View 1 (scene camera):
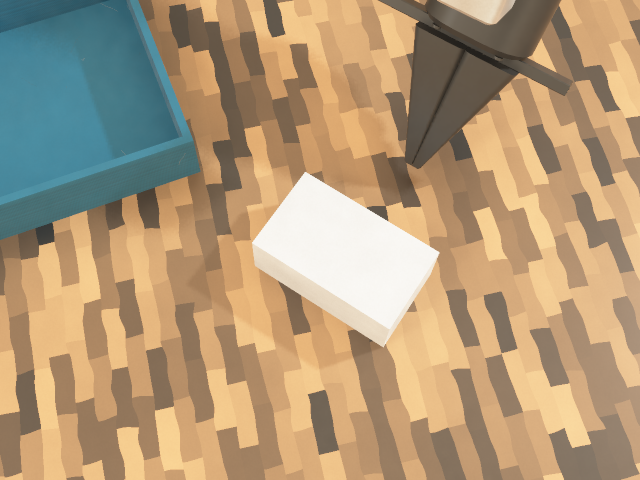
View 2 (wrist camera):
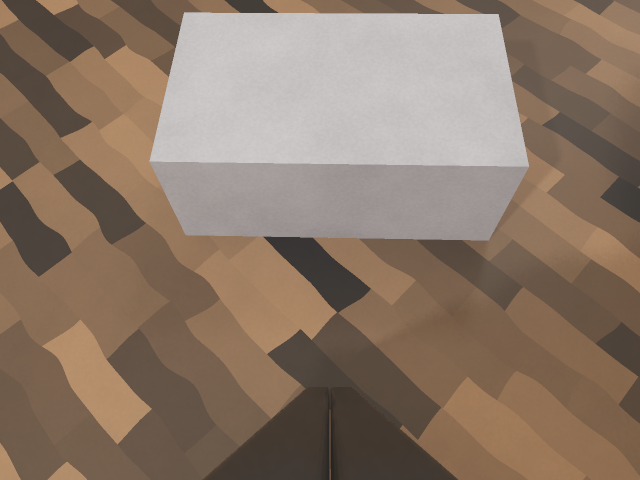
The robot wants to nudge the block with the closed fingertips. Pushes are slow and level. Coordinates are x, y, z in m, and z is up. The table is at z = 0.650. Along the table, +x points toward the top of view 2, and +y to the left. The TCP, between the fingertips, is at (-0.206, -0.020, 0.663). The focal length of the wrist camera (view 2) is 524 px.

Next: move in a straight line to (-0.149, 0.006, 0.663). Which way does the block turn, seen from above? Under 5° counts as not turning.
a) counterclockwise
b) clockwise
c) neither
b

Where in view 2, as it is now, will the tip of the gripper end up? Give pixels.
(226, 176)

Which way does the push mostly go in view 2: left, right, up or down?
up

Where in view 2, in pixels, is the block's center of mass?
(337, 127)

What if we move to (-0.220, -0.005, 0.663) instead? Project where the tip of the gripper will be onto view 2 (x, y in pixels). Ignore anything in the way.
(254, 474)

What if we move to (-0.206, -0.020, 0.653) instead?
(329, 411)

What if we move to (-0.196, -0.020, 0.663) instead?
(329, 353)

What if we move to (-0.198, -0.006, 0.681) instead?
(252, 337)

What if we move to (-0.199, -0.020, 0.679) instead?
(332, 343)
